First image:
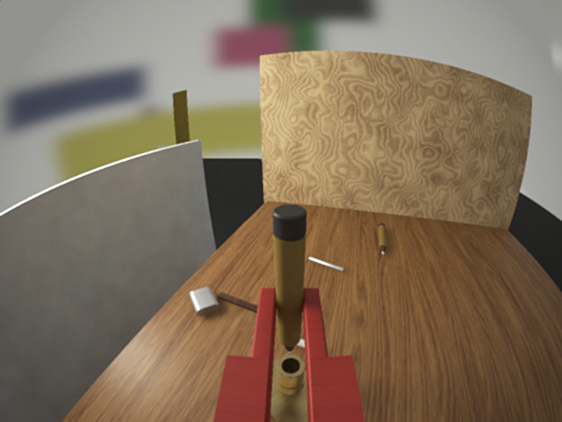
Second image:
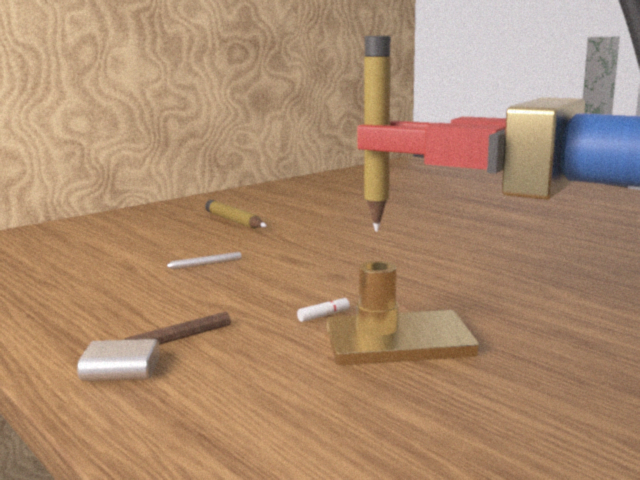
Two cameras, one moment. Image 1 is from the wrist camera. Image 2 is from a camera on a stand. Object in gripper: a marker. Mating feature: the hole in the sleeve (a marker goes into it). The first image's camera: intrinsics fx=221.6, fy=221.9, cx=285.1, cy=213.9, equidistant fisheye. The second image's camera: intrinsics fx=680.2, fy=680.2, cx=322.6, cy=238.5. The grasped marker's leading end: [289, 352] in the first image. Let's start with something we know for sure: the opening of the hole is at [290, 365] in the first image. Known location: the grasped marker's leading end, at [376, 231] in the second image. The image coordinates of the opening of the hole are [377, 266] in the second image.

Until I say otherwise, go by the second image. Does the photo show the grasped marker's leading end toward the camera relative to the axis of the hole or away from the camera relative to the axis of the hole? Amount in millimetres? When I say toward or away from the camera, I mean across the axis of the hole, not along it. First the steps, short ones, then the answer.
The second image: bottom at [376, 231], hole at [377, 266]
The first image: bottom at [289, 352], hole at [290, 365]
Let g be the gap along the axis, d the offset away from the second image's camera, and s the offset to the right in the second image
s ≈ -0.8 mm
In the second image it looks 26.3 mm out along the axis: 0.95 g + 0.32 d = 26.3
In the first image it looks -1.3 mm across the axis (right is positive): 0.87 d + 0.49 s = -1.3
Solving: g = 28.0 mm, d = -1.0 mm
=> Toward, 1.0 mm
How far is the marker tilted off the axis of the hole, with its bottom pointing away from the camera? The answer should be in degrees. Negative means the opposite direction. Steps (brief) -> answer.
If it were straight, the marker would be seen about 74° from end-on
It's seen about 74° from end-on
Its top leans 74 - 74 = 0°
=> 0
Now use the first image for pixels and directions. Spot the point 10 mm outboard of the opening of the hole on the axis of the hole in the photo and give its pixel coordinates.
[290, 361]
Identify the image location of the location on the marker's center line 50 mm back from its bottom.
[289, 320]
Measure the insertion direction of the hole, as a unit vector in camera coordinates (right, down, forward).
[0.01, 0.91, 0.42]
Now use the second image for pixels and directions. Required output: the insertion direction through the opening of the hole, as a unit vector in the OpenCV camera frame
[0.02, 0.96, 0.28]
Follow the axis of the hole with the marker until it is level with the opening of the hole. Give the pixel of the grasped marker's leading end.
[376, 266]
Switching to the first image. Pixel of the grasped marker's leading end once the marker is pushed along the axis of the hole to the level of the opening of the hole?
[289, 365]
